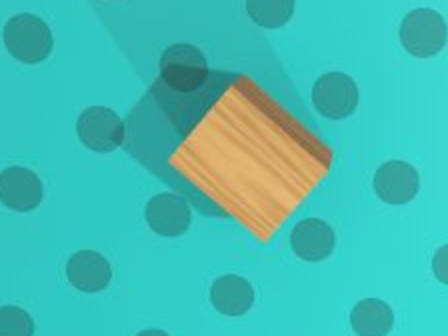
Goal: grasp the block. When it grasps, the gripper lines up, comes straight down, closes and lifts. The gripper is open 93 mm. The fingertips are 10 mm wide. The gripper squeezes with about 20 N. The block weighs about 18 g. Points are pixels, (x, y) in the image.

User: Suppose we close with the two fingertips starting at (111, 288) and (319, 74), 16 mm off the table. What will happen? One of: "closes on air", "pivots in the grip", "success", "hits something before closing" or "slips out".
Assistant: success
